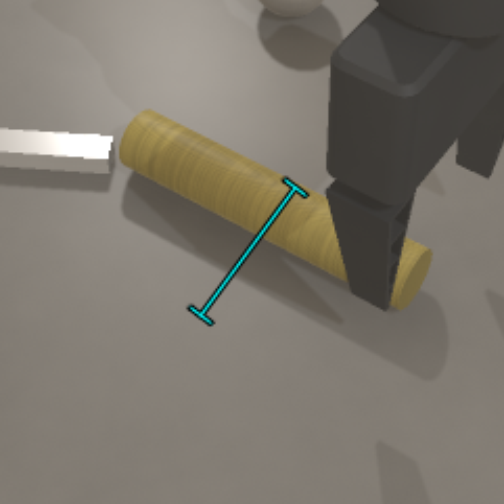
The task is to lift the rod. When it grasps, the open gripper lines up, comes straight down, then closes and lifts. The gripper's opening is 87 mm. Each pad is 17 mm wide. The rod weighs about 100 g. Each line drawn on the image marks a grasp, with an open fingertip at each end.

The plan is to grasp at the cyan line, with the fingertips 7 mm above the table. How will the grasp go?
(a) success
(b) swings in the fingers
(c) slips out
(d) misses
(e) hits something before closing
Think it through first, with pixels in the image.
Open fingertips: (200, 315) and (295, 187)
Way in: clear.
The fingers overlap it by 24 mm from their tips.
Width at the pads: 30 mm
Once gripped, the pads press on it head-on.
Weight: about 100 g
Center of mass: (270, 205), 1 mm horizontally from the middle of where it's gripped
The pads can hold that.
Answer: a
